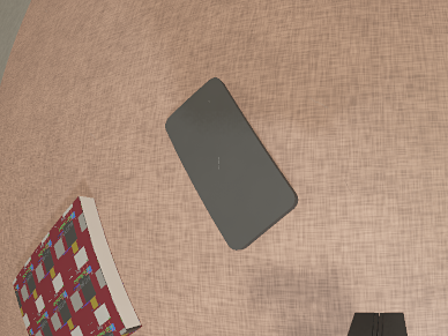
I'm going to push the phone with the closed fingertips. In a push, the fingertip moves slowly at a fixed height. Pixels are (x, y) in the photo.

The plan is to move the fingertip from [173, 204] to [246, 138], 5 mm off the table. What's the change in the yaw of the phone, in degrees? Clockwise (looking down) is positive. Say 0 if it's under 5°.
0
